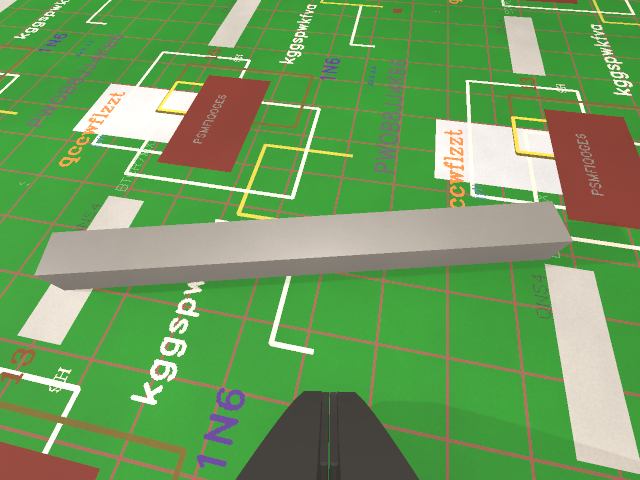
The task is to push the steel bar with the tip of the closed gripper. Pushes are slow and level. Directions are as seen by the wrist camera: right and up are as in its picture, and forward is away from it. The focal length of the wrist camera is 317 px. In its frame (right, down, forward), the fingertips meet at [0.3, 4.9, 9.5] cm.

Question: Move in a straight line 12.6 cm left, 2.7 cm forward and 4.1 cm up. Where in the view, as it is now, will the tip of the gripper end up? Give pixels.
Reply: [2, 259]

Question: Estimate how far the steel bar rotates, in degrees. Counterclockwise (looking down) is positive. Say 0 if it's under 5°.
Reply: 0

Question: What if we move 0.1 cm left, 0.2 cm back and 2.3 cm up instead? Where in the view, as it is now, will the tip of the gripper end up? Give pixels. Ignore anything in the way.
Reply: [326, 328]

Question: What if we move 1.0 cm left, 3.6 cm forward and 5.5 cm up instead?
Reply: [301, 224]

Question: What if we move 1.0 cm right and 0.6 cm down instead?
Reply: [361, 423]
